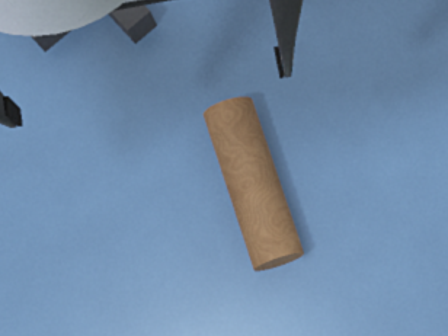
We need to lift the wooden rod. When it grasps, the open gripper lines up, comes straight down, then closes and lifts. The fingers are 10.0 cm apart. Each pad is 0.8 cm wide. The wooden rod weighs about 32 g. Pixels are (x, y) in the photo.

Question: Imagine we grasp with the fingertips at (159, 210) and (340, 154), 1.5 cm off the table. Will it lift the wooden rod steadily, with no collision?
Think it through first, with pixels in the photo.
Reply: Way in: clear.
The fingers overlap it by 1.3 cm from their tips.
Width at the pads: 2.6 cm
Once gripped, the pads press on it about 5° from head-on.
Weight: about 32 g
Center of mass: (253, 183), 0.1 cm horizontally from the middle of where it's gripped
The pads can hold that.
Answer: Yes
